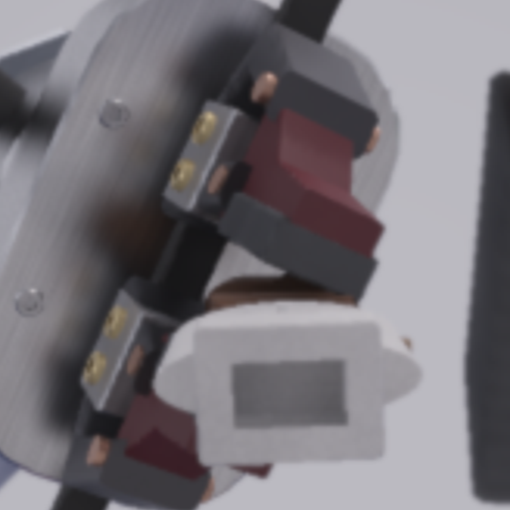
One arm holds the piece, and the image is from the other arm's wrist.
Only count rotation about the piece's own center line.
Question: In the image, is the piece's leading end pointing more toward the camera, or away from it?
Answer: toward

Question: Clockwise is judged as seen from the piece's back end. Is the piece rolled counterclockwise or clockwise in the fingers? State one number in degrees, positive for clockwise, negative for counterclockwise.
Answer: 27

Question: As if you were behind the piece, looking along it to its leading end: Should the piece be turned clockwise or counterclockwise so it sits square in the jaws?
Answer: counterclockwise

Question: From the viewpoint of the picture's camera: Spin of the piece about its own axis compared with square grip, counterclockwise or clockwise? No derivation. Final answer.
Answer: counterclockwise

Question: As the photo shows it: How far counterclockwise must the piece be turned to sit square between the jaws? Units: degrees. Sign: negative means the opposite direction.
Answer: -27
